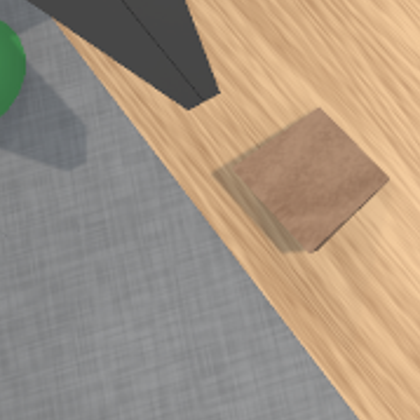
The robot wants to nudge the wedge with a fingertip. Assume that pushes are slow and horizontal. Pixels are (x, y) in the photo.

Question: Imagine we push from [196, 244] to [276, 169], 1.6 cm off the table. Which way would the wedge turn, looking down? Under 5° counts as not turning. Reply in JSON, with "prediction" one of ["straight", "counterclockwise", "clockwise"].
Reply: {"prediction": "clockwise"}
